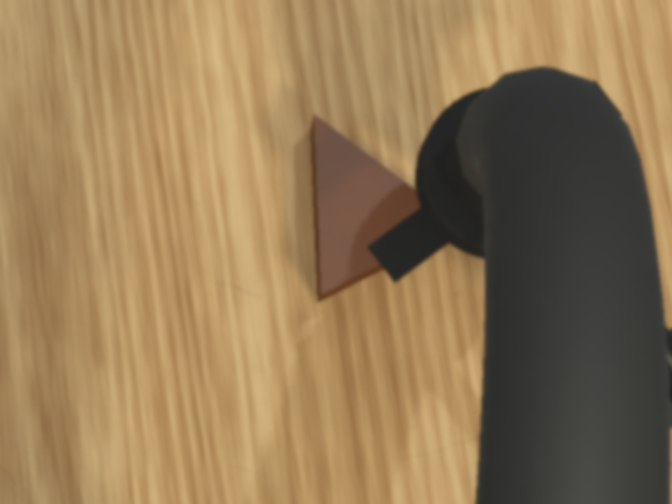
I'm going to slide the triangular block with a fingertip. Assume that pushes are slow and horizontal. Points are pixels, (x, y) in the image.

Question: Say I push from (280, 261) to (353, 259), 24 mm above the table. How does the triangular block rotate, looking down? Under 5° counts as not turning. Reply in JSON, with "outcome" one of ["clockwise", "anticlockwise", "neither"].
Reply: {"outcome": "anticlockwise"}
